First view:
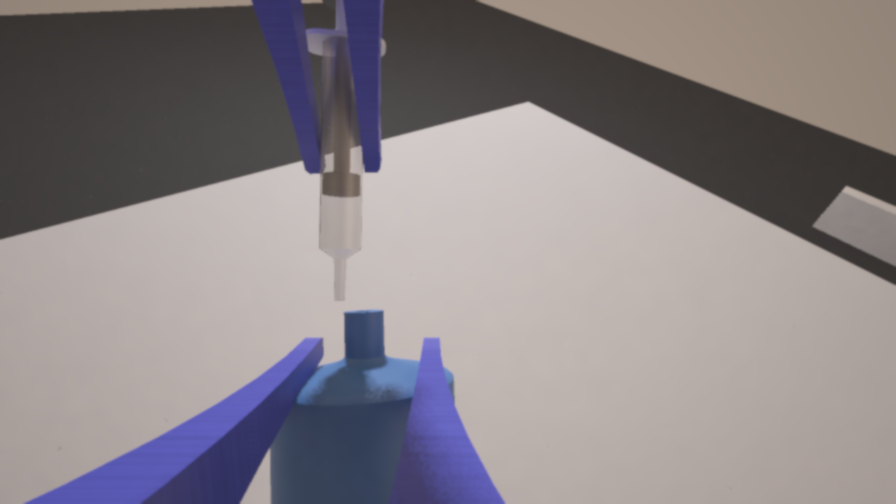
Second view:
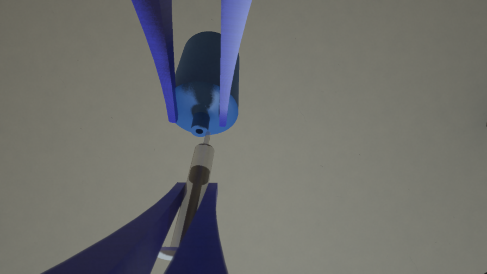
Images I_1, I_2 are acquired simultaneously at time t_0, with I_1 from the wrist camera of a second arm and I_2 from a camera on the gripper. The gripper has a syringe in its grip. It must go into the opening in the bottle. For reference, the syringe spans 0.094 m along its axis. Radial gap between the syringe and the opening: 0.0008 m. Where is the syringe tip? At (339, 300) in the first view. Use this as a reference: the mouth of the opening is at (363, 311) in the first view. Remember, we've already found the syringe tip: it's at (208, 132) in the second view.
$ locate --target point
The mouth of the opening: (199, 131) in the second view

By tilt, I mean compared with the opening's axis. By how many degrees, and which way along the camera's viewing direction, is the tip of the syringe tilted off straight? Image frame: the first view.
3° away from the camera
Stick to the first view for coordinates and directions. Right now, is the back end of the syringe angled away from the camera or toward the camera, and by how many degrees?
Toward the camera, 3 degrees
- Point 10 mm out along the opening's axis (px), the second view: (197, 142)
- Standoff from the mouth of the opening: 3.7 mm
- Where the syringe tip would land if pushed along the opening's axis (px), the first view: (339, 312)
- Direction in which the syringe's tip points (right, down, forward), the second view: [0.04, -0.72, 0.70]
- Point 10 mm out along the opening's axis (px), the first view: (363, 278)
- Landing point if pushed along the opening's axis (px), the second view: (208, 129)
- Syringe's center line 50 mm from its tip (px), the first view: (342, 136)
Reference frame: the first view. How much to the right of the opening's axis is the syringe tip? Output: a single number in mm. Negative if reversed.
-7.3
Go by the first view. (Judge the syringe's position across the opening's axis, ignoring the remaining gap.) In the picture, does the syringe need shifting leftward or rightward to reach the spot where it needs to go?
It needs shifting rightward.
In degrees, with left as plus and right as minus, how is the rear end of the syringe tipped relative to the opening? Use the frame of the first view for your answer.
-2°
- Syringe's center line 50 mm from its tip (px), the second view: (194, 198)
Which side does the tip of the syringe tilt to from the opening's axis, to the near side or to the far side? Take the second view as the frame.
Far side
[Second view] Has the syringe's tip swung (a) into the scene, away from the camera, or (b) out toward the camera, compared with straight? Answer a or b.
a
